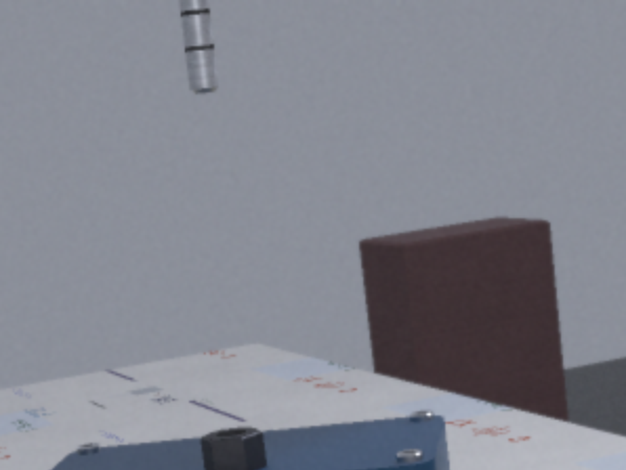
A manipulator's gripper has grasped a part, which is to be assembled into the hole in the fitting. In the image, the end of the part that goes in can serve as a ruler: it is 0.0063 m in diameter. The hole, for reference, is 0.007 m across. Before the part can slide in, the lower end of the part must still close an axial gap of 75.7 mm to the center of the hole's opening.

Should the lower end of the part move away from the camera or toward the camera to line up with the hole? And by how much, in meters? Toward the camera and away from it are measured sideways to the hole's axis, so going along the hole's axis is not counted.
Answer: Can't tell exactly from this view: somewhere between 0.004 m toward and 0.007 m away. A closer look or another angle would help.
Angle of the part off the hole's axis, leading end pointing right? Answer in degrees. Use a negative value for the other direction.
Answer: -1
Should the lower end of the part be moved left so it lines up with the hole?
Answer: yes
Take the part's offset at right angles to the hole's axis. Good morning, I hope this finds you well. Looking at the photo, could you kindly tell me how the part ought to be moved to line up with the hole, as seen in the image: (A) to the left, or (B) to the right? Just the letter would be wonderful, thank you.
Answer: A
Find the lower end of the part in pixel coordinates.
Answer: (204, 93)
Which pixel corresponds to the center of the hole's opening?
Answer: (231, 433)
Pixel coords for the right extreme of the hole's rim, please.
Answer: (246, 431)
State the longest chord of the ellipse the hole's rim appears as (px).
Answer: 31
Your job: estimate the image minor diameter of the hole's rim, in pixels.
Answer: 6
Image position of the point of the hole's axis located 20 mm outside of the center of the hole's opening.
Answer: (219, 346)
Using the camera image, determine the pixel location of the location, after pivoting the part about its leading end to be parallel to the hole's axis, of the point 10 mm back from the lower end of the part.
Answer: (198, 46)
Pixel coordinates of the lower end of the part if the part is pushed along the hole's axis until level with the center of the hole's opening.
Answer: (250, 431)
